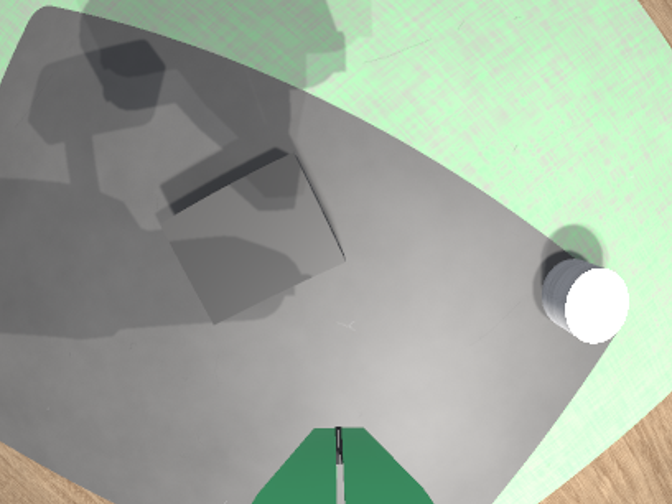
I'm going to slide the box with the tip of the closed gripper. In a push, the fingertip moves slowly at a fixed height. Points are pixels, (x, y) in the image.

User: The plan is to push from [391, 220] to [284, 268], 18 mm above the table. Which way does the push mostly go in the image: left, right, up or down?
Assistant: left

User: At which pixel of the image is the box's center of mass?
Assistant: [255, 237]

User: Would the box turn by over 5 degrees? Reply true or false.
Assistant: true
